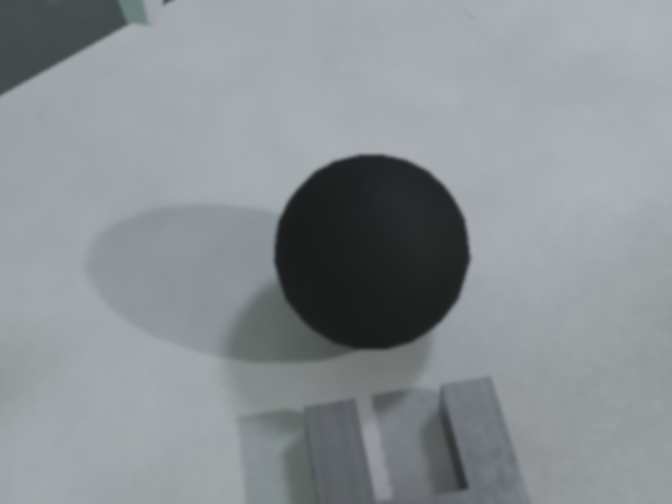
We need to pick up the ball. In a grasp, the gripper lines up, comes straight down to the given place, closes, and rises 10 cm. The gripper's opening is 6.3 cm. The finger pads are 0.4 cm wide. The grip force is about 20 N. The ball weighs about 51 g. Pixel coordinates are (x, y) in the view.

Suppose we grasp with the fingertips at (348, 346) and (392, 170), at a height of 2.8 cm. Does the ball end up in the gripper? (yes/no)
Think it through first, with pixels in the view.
Way in: clear.
The fingers overlap it by 2.7 cm from their tips.
Width at the pads: 5.4 cm
Once gripped, the pads press on it head-on.
Weight: about 51 g
Center of mass: (371, 251), 0.0 cm horizontally from the middle of where it's gripped
The pads can hold that.
Answer: yes
